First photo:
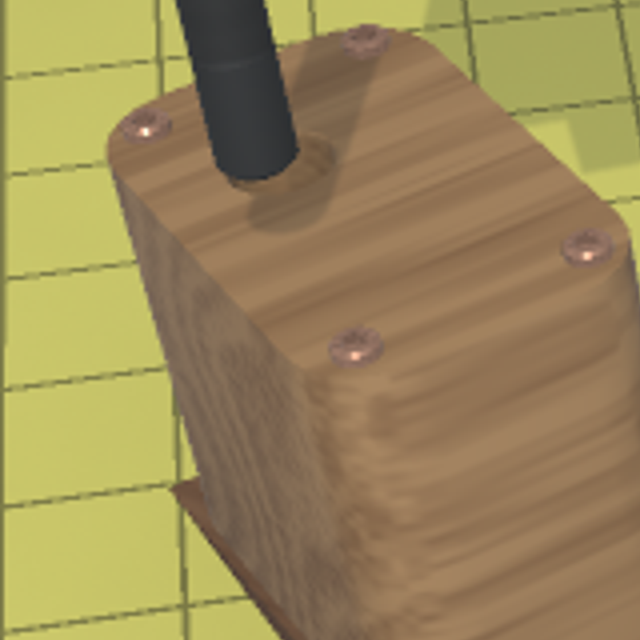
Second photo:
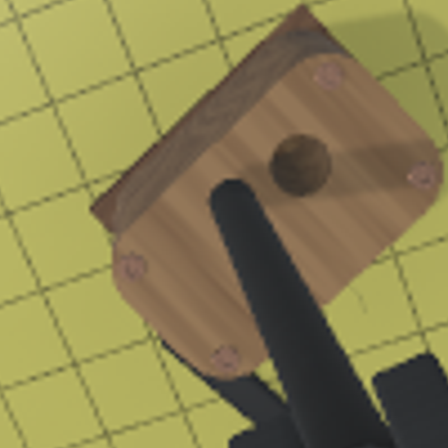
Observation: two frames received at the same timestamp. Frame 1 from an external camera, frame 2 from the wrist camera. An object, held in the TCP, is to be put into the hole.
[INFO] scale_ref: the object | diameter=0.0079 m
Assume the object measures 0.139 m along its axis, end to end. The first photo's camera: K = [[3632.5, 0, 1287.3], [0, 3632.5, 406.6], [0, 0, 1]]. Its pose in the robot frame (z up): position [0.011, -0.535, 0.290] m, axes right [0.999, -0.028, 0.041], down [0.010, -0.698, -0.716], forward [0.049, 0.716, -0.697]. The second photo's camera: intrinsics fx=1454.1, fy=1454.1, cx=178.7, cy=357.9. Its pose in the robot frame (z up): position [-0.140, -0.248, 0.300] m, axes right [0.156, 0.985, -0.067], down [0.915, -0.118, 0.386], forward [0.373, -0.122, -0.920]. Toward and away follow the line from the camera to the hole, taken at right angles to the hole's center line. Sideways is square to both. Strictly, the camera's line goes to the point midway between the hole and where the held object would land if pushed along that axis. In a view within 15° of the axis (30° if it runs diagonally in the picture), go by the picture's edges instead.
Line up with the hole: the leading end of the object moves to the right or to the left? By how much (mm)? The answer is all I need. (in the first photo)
2.1 mm right
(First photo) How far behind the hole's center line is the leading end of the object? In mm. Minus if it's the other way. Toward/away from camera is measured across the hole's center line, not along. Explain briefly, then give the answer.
Leading end at (259, 164), hole at (281, 161)
Gap along the axis ≈ 8.7 mm
Pushed straight in, it lands at (278, 238)
Its miss has a component of 74.1 px toward the viewer
Scale that way ≈ 5.54 px/mm
Offset = 74.1 / 5.54 = 13.4 mm
=> -13.4
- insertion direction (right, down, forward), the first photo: [0.04, 0.78, 0.62]
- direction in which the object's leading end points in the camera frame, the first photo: [0.03, 0.81, 0.59]
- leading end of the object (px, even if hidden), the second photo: (231, 200)
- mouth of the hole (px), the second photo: (301, 166)
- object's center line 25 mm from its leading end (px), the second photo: (246, 231)
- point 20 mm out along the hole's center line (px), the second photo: (314, 187)
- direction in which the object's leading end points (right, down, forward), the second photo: [-0.06, -0.30, 0.95]
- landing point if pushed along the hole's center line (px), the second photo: (228, 190)
